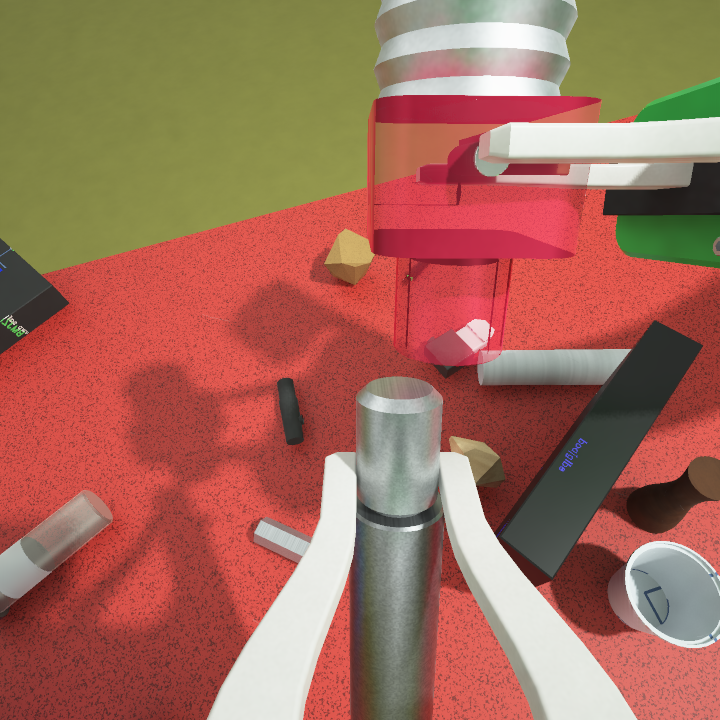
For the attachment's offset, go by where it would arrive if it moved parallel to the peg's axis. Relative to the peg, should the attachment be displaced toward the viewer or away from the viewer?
Toward the viewer
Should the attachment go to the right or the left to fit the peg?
It should go to the left.
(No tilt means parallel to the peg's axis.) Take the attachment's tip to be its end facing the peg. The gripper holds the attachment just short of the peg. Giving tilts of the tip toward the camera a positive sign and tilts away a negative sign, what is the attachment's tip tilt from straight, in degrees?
-5°
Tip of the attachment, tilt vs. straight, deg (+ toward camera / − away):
-5°
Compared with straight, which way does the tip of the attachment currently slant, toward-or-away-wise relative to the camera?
Away from the camera
